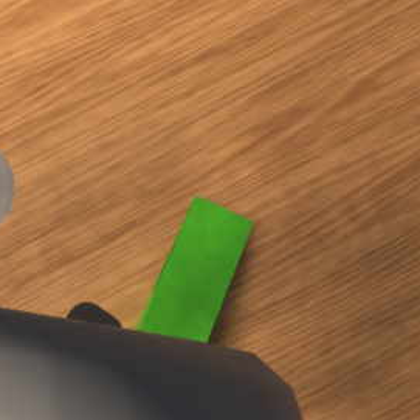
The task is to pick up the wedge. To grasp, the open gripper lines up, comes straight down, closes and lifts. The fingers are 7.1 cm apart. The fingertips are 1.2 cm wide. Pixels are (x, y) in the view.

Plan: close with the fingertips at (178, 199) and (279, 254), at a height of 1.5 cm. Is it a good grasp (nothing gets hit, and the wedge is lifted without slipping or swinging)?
No
